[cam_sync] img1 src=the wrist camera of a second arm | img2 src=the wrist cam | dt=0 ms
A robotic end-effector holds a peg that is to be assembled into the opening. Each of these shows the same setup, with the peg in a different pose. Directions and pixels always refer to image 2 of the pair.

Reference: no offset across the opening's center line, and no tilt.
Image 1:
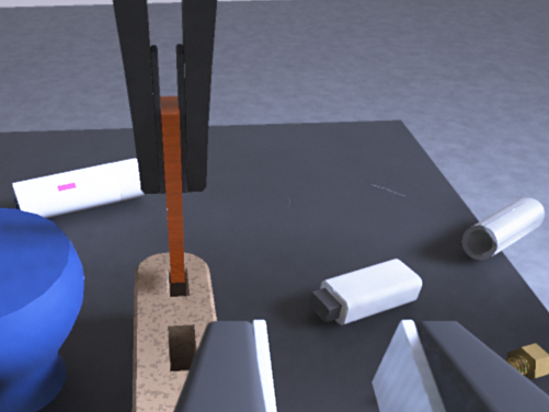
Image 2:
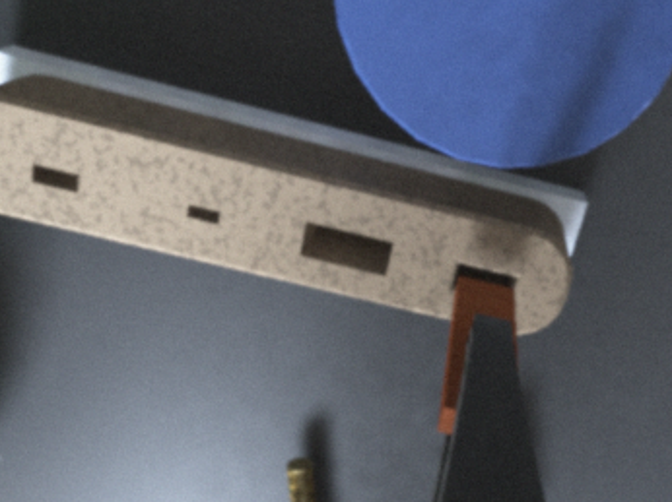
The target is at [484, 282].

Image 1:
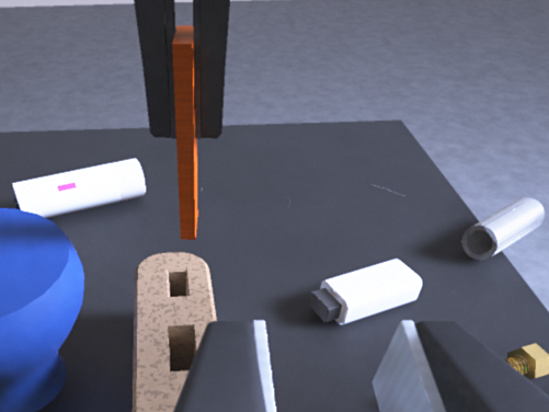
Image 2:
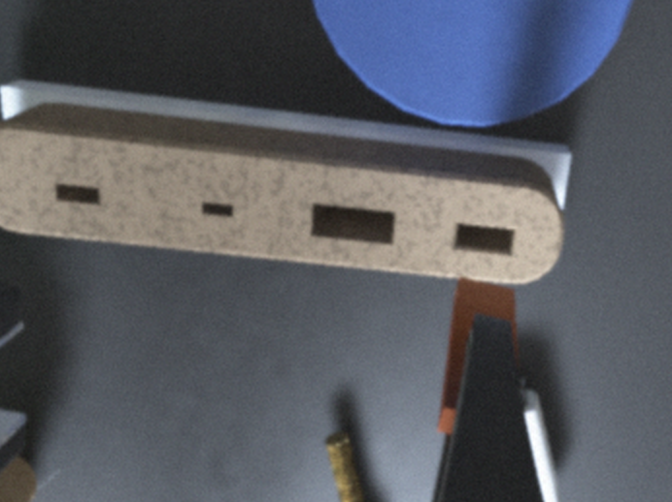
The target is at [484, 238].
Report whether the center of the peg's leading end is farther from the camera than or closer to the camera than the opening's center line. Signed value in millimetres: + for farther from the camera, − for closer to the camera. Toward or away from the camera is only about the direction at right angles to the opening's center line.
4.6
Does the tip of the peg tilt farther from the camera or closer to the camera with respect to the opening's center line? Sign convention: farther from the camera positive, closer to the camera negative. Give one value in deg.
1
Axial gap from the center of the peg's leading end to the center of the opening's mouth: 22.8 mm

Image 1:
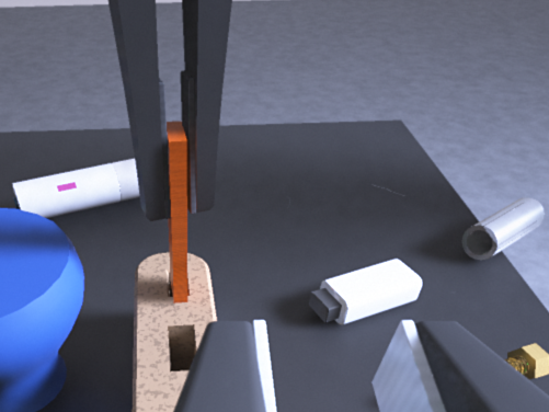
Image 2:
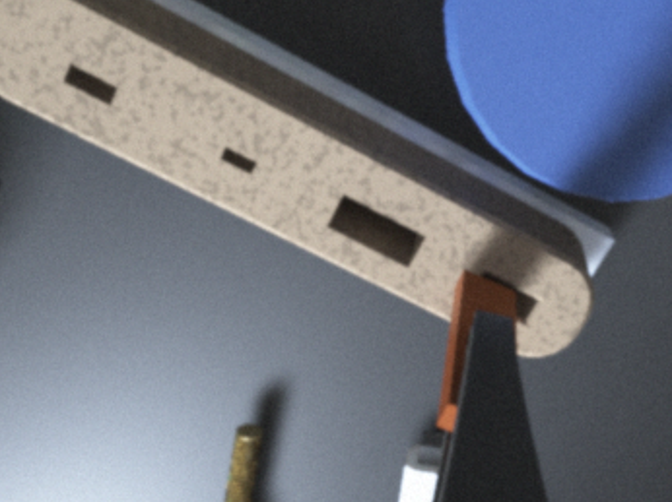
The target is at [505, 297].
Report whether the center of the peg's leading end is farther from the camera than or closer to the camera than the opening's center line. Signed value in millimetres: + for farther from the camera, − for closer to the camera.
-2.4
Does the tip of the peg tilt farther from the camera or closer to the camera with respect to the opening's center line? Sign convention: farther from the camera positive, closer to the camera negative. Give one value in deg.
-1
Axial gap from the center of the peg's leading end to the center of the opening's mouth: 0.2 mm

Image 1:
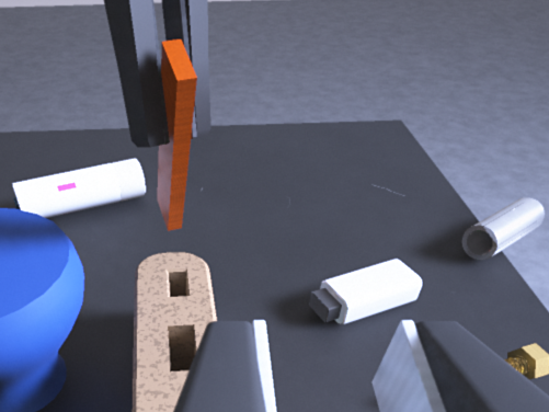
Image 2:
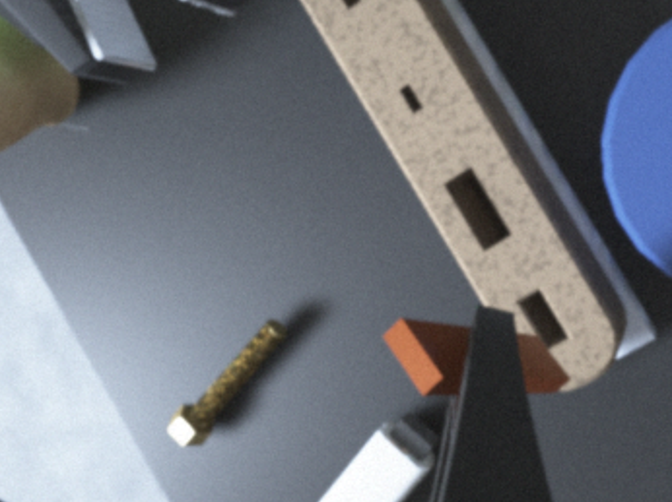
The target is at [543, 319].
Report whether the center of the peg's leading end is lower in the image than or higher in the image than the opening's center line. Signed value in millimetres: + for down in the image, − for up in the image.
4.8
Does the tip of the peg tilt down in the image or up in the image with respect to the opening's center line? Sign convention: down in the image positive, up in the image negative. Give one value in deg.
15
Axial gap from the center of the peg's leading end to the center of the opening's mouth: 24.3 mm

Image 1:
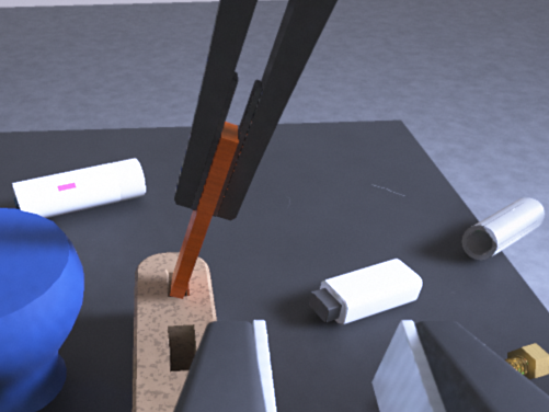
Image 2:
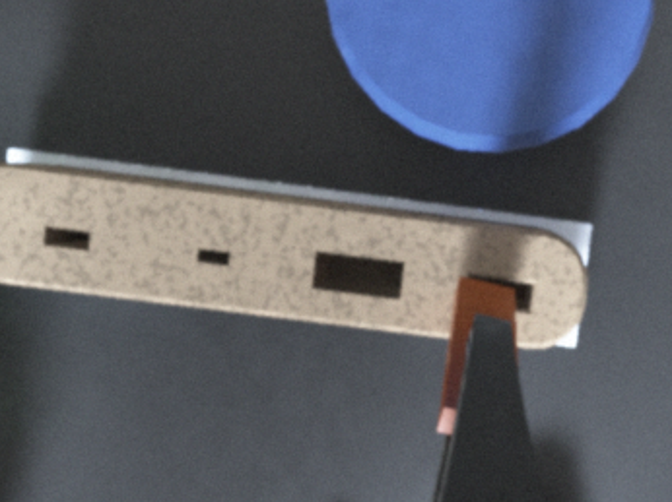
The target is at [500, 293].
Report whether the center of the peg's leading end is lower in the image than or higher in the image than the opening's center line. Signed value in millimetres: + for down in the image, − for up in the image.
-0.6
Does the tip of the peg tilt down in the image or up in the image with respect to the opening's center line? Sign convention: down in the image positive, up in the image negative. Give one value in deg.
-17
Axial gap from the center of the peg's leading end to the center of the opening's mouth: 1.2 mm

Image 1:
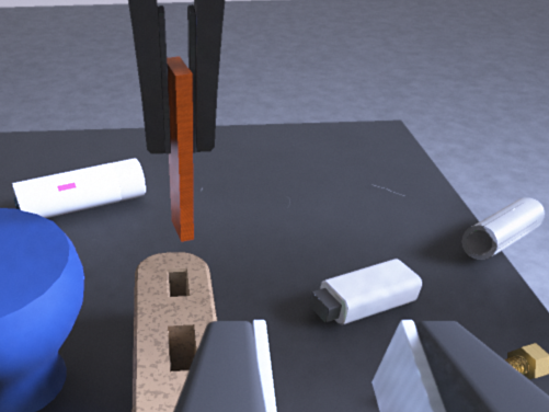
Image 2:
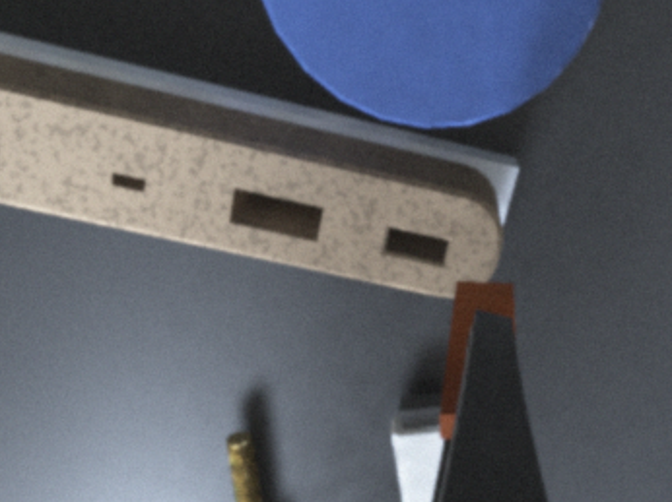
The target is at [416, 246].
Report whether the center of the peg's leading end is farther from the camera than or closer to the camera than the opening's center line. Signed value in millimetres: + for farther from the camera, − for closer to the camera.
7.1
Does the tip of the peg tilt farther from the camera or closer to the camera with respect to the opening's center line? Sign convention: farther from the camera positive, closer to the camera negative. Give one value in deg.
1
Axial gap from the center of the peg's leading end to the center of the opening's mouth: 10.9 mm
